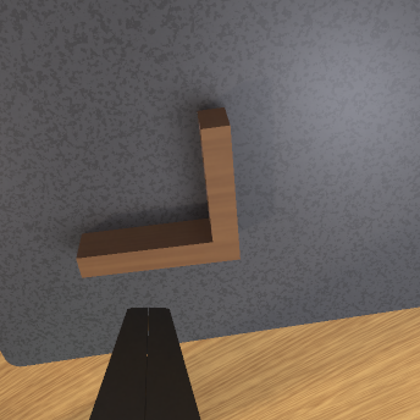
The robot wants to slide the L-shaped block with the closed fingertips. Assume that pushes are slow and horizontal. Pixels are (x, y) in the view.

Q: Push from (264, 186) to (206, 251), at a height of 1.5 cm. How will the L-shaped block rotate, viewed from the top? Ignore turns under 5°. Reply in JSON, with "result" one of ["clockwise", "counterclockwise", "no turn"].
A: {"result": "clockwise"}
